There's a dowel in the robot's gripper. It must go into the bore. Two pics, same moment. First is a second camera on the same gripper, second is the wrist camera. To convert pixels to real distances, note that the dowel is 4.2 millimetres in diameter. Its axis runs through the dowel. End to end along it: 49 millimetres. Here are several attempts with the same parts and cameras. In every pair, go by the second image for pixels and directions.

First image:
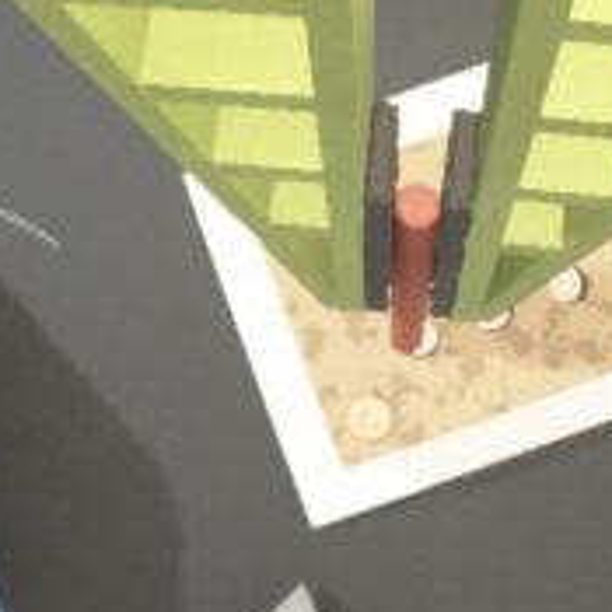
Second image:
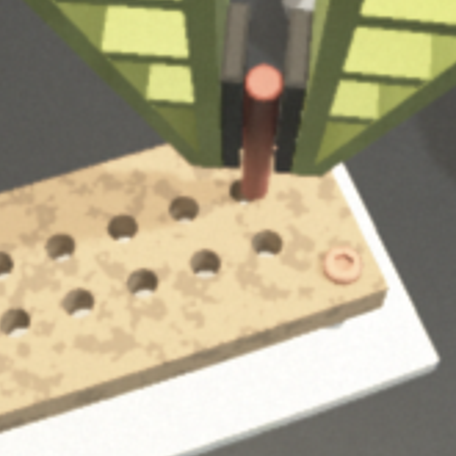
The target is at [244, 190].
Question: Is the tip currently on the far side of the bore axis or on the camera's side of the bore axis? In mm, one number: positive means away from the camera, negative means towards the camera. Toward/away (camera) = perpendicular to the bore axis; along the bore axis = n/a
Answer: 0
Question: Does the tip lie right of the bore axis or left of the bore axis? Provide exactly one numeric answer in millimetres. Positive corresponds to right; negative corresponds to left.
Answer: 2
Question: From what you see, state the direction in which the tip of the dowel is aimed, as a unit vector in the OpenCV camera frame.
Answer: [-0.03, 0.27, 0.96]

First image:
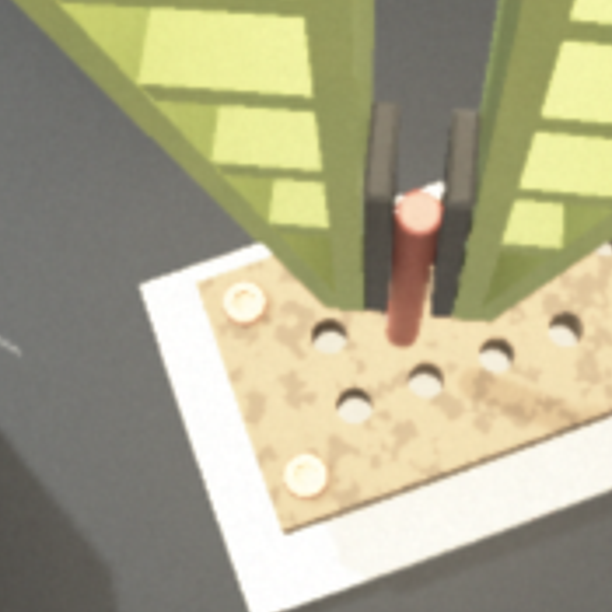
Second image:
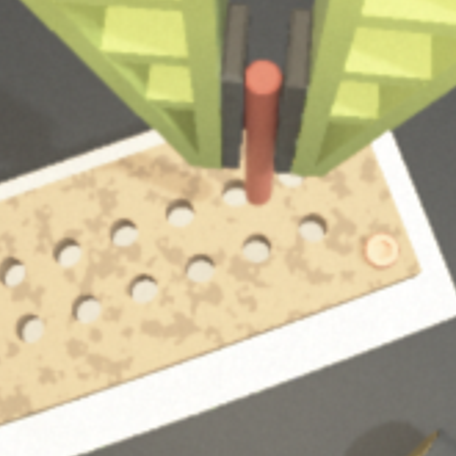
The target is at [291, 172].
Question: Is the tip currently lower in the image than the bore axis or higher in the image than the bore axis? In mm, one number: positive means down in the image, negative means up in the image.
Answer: 7
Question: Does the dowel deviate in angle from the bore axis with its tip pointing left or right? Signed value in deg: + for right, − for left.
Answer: 0.7
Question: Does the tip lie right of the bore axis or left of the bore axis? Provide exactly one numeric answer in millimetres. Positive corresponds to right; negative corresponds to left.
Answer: -6
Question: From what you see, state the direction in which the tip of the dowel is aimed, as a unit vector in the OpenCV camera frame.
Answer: [-0.02, 0.30, 0.95]

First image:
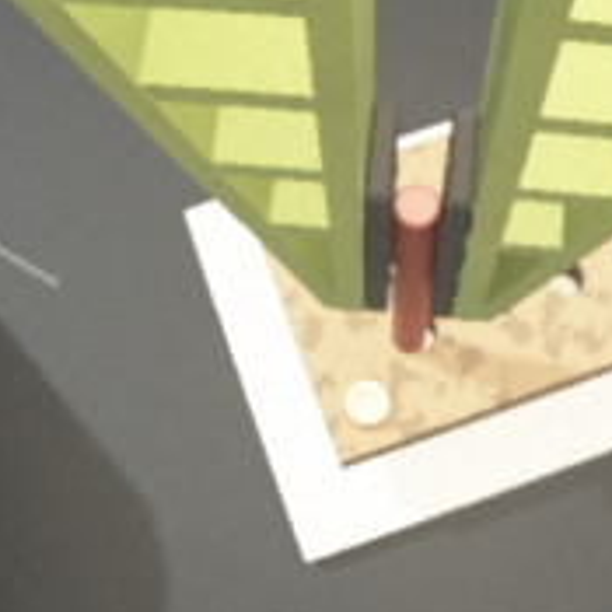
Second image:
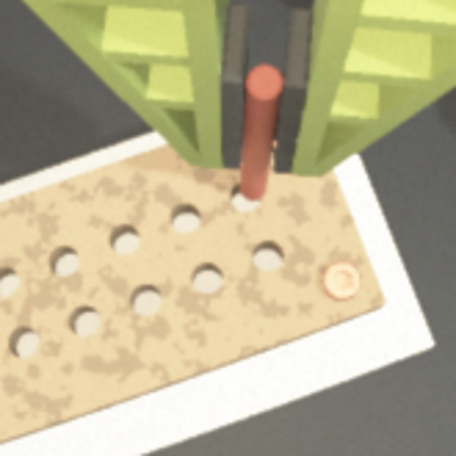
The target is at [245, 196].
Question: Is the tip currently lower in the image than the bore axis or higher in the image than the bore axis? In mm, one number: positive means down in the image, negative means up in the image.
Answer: -1
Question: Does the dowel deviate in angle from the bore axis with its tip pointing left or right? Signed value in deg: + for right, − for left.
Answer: -0.5
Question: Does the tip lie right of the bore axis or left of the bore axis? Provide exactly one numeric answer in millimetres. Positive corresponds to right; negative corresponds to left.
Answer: 1
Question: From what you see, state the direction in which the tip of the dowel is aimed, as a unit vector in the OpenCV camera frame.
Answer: [-0.04, 0.27, 0.96]

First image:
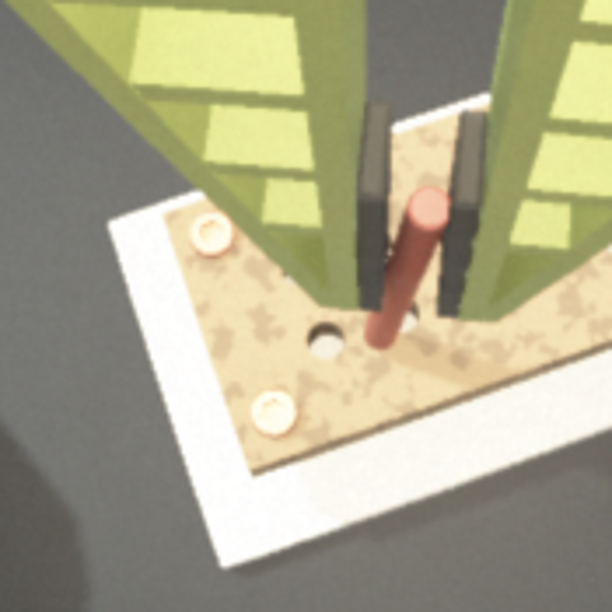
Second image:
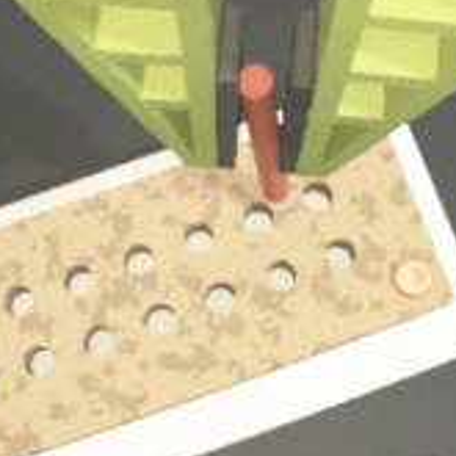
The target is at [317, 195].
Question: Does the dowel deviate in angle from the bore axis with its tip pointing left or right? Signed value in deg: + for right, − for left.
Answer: 5.3
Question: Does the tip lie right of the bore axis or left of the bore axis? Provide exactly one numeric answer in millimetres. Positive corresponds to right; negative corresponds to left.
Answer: -7
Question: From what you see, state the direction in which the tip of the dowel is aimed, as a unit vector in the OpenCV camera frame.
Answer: [0.06, 0.28, 0.96]

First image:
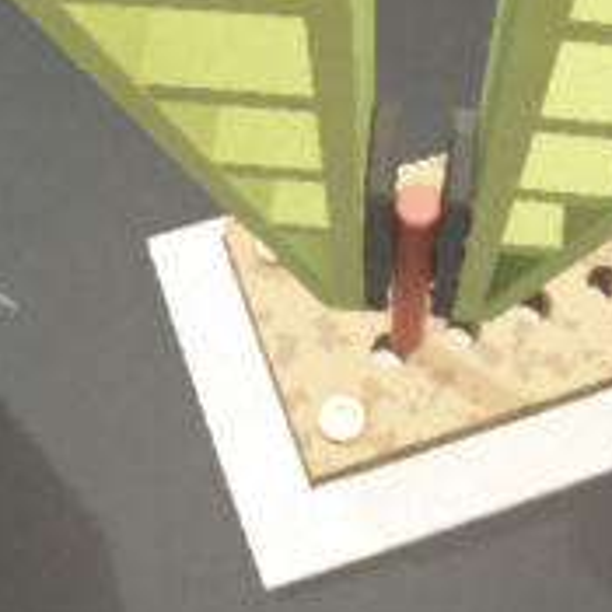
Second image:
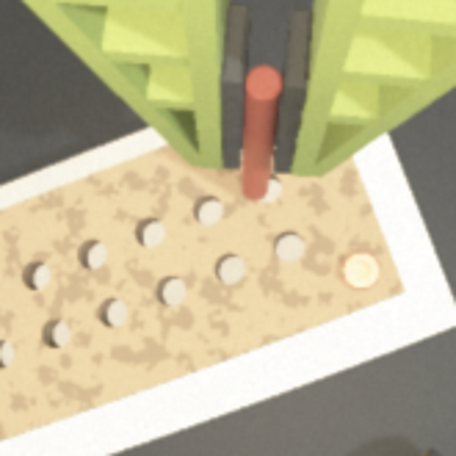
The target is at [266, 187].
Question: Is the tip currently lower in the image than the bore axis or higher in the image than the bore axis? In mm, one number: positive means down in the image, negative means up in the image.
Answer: 1
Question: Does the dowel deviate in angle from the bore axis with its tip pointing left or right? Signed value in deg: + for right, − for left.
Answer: -6.1
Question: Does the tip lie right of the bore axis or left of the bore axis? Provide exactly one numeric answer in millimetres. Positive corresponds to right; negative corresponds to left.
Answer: -2
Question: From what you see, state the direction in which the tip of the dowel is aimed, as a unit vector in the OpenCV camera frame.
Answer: [-0.03, 0.27, 0.96]
